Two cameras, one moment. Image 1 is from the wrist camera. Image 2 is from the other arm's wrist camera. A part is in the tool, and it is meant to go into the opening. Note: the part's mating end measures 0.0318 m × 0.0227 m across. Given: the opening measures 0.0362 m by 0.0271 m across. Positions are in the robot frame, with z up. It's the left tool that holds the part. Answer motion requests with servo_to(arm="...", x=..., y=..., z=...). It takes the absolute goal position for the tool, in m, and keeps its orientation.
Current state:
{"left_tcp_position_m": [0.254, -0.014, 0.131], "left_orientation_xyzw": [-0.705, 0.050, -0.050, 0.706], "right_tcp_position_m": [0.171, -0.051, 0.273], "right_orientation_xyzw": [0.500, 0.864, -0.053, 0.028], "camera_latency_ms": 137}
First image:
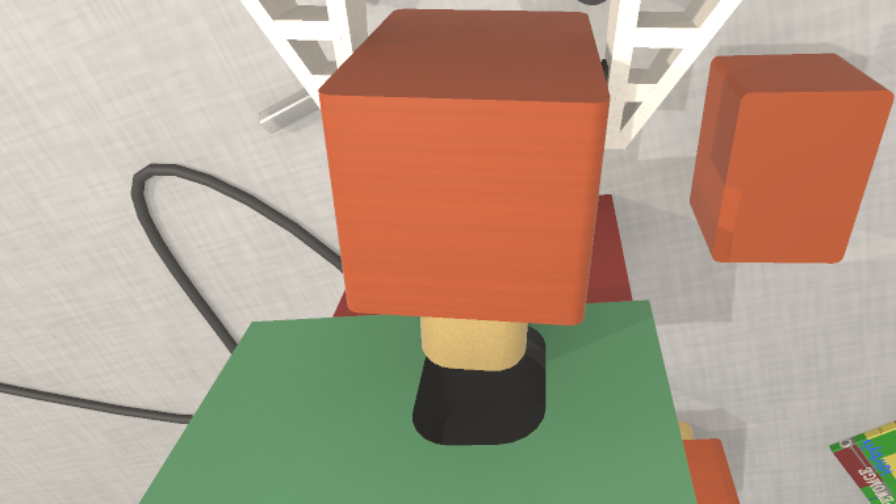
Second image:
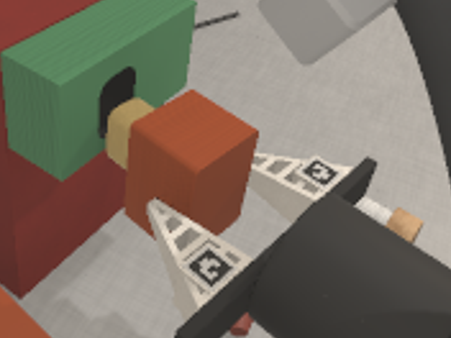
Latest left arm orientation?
[-0.705, 0.050, -0.050, 0.706]
